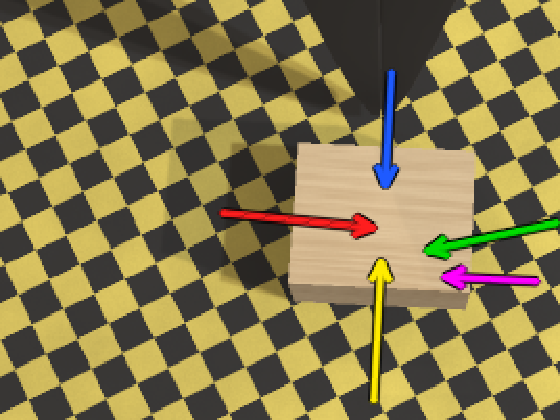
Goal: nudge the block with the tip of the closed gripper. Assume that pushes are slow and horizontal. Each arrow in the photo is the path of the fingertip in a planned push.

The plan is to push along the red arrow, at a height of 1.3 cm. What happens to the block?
It slides along with almost no turn.
